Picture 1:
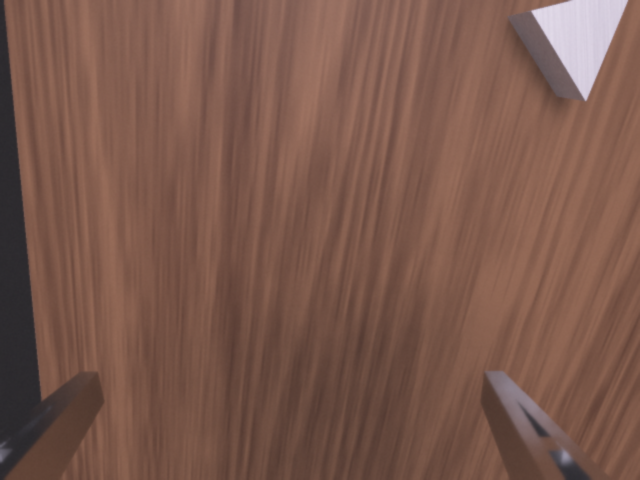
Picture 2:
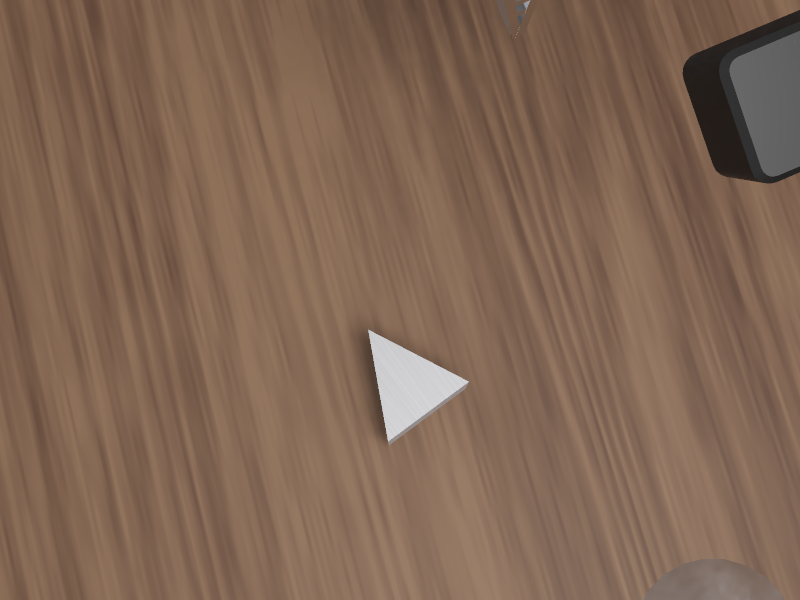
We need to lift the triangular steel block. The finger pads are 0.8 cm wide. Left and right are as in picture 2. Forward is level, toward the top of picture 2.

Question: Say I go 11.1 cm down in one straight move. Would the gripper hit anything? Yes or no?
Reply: No
